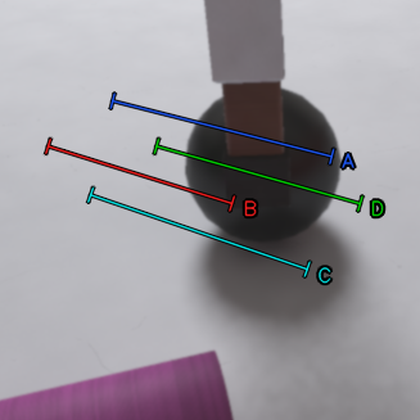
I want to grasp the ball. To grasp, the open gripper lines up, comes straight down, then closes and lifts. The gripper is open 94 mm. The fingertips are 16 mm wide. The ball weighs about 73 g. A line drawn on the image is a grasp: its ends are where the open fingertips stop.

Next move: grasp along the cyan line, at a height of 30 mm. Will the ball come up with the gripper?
No.
